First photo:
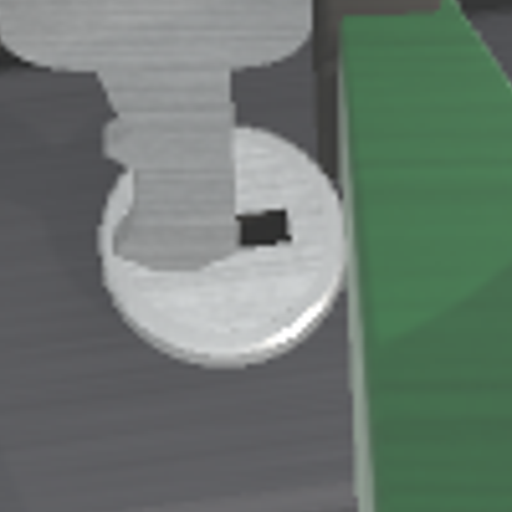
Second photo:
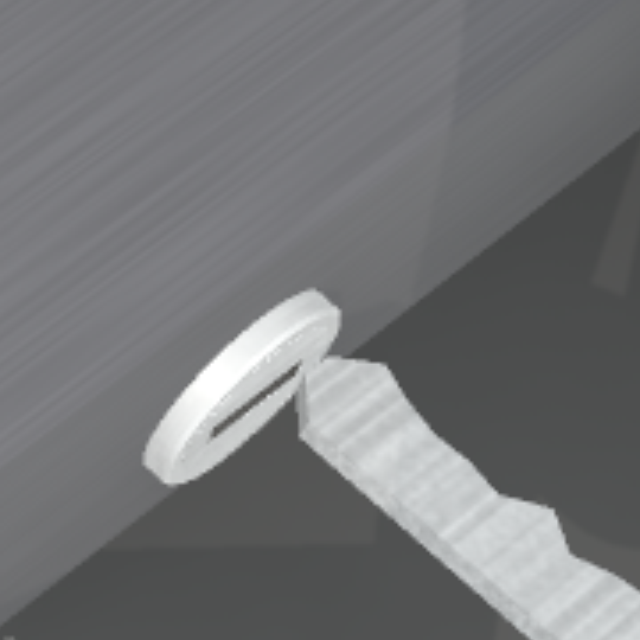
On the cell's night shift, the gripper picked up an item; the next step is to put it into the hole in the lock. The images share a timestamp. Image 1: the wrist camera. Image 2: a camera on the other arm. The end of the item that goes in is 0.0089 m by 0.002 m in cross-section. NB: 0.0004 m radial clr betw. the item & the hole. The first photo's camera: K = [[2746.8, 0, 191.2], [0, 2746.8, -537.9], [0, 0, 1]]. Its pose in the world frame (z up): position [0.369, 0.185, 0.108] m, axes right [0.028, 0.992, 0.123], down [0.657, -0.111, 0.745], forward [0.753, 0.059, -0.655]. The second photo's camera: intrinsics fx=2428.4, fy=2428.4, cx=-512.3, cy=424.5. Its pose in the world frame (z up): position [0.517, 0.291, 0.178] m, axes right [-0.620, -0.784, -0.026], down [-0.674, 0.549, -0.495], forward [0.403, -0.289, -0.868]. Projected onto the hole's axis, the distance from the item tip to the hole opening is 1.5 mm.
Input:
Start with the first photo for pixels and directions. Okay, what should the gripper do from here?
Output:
Twist the item 7.0° counterclockwise, as seen from its tail end. Shift the item 3.5 mm right and 2.5 mm away from the camera. Then slide it straight in.
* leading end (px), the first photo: (175, 258)
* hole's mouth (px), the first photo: (223, 233)
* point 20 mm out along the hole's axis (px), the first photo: (219, 100)
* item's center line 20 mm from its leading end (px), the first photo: (164, 129)
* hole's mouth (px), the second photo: (254, 401)
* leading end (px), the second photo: (312, 372)
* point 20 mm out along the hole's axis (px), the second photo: (462, 590)
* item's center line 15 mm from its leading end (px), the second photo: (472, 510)
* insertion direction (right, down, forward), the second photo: [-0.61, -0.68, 0.41]
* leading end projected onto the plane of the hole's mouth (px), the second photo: (296, 359)
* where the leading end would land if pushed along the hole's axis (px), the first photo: (176, 268)
